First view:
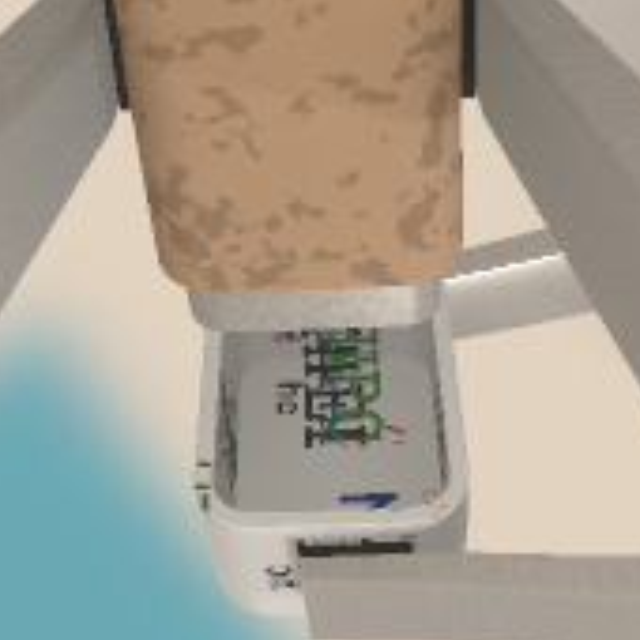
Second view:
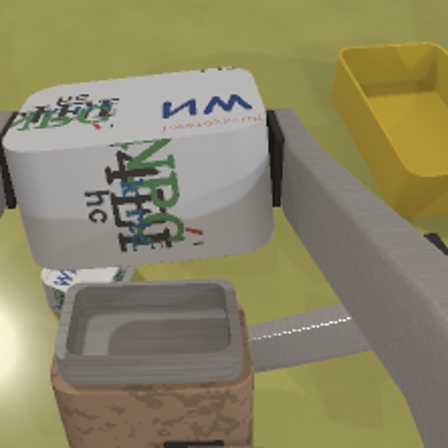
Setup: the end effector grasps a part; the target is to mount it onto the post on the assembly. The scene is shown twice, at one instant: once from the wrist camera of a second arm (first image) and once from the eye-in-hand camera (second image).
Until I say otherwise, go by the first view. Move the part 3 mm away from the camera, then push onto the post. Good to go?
Not yet. Tilt the part's tail end 5° toward the camera, pivoting on its leading end. Then make that move, and push it straight on.
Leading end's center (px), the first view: (328, 380)
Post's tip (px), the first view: (315, 213)
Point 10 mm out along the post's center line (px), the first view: (321, 270)
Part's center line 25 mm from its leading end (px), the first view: (338, 475)
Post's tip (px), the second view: (148, 317)
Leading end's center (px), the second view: (153, 216)
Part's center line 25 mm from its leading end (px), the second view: (135, 109)
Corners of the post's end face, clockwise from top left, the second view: (68, 282), (233, 277), (245, 355), (51, 360)
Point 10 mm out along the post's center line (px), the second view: (145, 285)
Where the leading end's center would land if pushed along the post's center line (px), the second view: (161, 316)
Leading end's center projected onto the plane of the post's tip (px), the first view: (312, 229)
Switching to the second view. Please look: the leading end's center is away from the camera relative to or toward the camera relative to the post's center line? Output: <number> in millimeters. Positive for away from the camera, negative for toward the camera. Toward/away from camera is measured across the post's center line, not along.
0
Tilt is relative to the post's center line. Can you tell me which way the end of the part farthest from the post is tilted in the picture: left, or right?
Left
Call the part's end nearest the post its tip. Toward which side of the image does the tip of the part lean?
Right
